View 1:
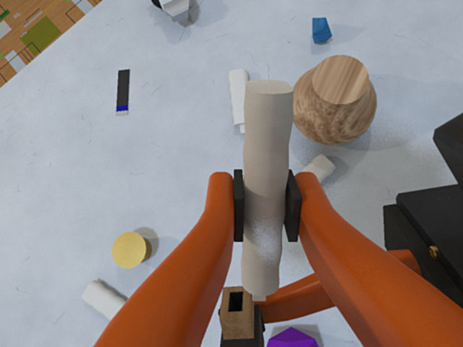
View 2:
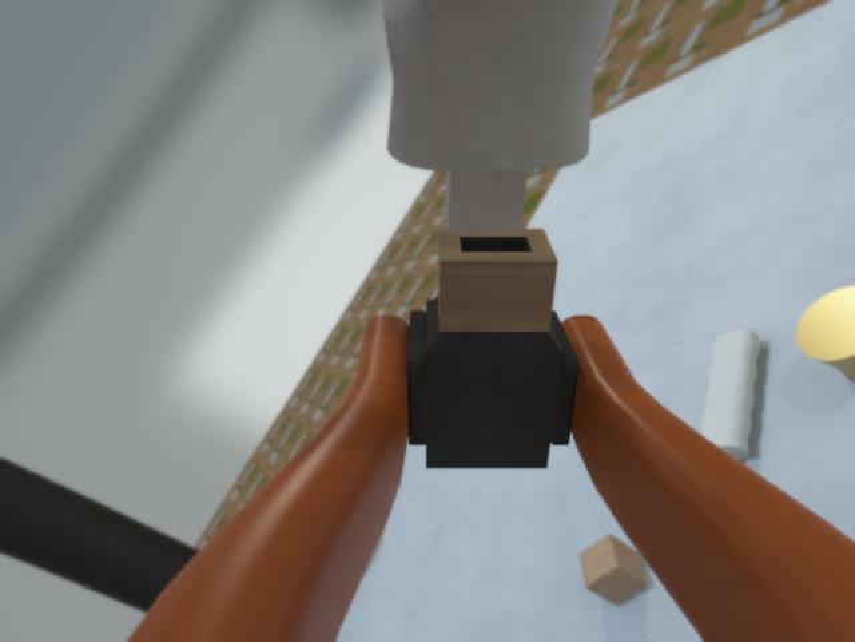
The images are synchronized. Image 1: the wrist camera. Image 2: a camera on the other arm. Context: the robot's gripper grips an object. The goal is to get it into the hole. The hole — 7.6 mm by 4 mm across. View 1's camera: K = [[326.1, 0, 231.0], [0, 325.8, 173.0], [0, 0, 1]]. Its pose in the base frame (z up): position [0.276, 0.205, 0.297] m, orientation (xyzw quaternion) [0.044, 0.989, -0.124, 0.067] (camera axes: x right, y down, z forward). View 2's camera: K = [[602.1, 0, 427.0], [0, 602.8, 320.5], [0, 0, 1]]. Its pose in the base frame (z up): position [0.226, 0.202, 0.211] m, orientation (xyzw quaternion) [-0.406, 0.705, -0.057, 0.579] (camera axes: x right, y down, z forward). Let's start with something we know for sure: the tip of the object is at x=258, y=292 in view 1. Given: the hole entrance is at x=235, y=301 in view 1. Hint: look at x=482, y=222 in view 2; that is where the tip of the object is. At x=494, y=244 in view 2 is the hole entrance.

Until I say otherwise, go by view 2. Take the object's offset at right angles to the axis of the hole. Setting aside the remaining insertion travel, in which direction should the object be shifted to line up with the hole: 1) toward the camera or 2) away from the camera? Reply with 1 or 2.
2

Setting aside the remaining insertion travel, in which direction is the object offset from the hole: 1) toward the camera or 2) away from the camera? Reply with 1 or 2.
1

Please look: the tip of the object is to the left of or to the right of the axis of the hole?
left

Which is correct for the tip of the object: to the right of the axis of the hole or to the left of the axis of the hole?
left

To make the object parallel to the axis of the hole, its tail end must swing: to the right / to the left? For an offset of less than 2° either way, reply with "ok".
ok

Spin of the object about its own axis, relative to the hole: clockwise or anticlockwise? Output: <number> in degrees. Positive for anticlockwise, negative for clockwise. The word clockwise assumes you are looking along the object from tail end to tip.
3.5

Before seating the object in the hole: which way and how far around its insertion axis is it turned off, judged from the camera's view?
counterclockwise 3.5°

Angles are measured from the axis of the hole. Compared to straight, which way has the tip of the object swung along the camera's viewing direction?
Away from the camera

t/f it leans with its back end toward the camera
true
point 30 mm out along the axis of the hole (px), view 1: x=220, y=223
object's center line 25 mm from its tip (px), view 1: x=261, y=223
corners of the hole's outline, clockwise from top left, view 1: x=230, y=292, x=242, y=291, x=241, y=310, x=228, y=311
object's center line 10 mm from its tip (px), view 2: x=489, y=125
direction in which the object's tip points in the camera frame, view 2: [-0.01, 0.78, 0.63]
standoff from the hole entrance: 5.7 mm
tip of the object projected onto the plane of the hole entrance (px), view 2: x=479, y=273
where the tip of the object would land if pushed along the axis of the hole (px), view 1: x=260, y=305
